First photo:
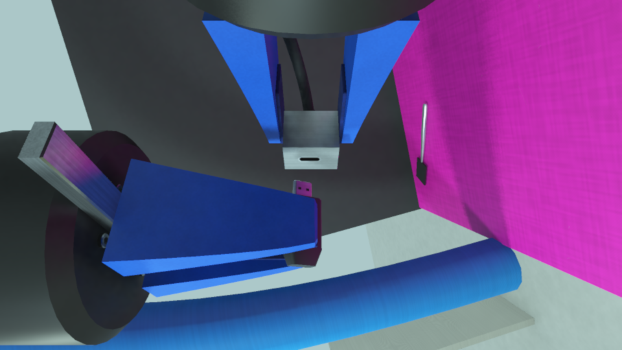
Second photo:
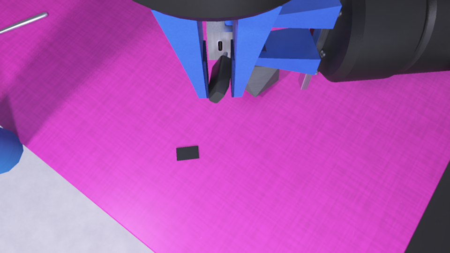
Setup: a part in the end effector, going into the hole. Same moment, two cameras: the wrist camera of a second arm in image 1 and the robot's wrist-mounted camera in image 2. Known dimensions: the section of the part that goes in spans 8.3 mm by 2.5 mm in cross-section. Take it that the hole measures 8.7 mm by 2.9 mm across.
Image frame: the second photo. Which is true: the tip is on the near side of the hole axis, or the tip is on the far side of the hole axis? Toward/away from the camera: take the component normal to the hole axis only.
near side

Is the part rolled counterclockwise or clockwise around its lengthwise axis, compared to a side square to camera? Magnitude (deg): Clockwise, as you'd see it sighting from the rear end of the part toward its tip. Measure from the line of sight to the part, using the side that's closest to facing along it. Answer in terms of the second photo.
21.8 degrees clockwise

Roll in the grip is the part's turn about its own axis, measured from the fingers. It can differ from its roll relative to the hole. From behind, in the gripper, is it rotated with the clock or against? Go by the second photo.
with

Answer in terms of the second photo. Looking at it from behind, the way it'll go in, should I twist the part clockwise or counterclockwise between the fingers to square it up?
counterclockwise

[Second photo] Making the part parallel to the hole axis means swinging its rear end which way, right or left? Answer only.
right

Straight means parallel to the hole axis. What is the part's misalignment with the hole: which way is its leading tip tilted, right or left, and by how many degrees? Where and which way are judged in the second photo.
Right, 8.9 degrees

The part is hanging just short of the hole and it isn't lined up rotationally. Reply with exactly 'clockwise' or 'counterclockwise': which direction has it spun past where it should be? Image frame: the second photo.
clockwise

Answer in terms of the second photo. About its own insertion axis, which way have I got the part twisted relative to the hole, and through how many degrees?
Clockwise, through 29.7 degrees.
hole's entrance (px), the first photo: (309, 159)
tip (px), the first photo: (302, 182)
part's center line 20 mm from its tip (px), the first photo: (301, 230)
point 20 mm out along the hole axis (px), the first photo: (309, 201)
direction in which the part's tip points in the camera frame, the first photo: [0.00, -0.93, 0.37]
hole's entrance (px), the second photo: (220, 46)
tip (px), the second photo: (223, 55)
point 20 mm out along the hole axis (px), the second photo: (221, 68)
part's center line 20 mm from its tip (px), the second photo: (219, 79)
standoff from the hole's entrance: 12.3 mm
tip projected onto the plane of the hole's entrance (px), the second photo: (223, 42)
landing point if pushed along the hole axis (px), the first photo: (302, 156)

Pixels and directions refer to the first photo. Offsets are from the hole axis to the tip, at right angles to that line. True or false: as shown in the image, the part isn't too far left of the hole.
False

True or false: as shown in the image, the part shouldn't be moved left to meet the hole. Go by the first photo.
True
